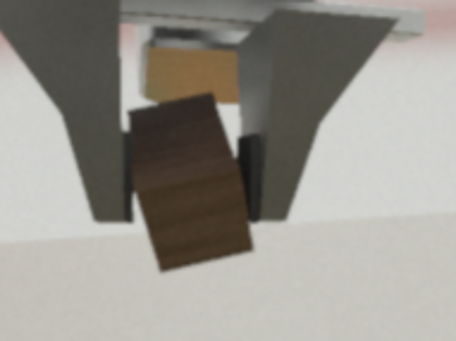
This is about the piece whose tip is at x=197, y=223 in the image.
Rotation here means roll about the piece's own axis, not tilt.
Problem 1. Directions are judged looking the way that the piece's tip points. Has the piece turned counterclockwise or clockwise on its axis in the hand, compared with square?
Clockwise
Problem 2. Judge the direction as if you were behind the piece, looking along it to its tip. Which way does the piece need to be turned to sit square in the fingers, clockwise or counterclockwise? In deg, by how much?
Counterclockwise, 15°
